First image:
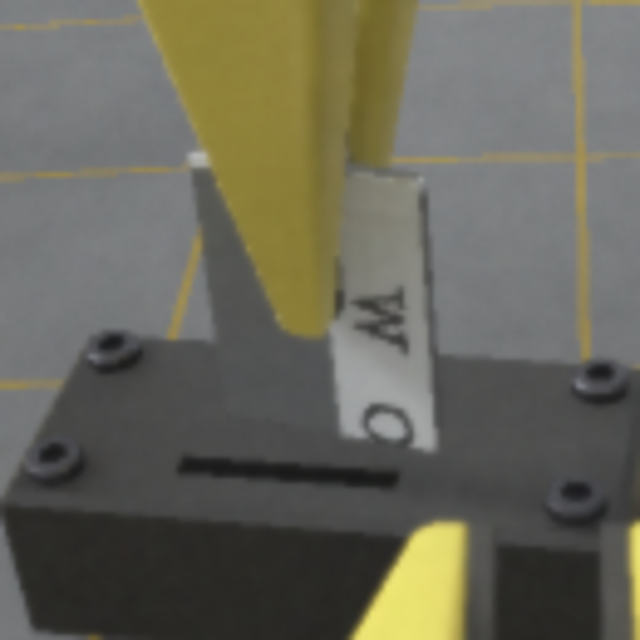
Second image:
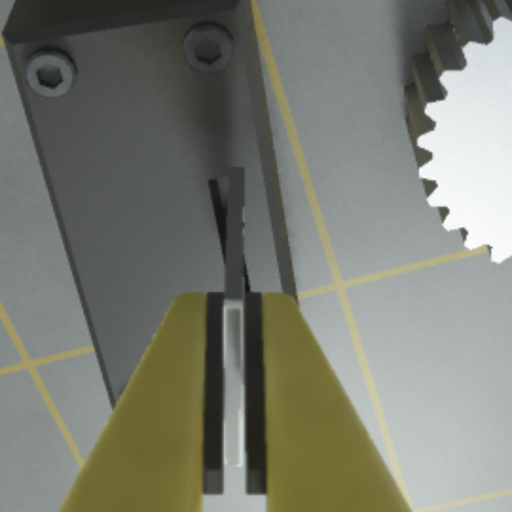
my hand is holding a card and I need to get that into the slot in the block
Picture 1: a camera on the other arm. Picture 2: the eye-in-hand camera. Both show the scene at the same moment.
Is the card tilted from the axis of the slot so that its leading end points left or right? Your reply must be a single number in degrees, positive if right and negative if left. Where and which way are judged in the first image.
0
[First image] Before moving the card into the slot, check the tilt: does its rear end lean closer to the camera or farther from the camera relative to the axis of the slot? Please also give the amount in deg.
farther, 1°
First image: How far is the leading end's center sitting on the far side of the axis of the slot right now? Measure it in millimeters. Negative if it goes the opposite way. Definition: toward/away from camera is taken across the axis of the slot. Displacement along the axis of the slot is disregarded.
-3.4
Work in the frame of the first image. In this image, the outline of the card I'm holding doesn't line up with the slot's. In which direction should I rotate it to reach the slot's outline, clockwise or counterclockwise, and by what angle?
Counterclockwise, 9°.
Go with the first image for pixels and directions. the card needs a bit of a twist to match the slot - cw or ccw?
ccw
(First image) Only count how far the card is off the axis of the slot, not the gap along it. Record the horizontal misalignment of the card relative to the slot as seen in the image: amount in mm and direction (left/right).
5.5 mm right
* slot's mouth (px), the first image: [286, 472]
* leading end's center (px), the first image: [333, 428]
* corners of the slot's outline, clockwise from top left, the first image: [182, 455], [401, 471], [395, 489], [174, 473]
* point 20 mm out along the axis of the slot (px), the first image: [266, 322]
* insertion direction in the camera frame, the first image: [0.02, 0.73, 0.68]
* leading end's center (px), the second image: [236, 243]
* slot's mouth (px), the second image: [232, 252]
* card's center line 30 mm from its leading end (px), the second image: [233, 379]
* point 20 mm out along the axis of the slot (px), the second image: [233, 333]
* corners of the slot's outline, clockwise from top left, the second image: [207, 179], [229, 176], [256, 318], [235, 321]
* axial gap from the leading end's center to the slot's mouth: 7.9 mm
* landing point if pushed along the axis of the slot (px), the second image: [236, 214]
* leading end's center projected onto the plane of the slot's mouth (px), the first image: [339, 485]
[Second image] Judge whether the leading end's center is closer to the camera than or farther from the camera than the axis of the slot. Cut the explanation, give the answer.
closer
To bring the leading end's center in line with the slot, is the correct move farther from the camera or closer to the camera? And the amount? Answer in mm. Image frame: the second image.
farther, 6.5 mm
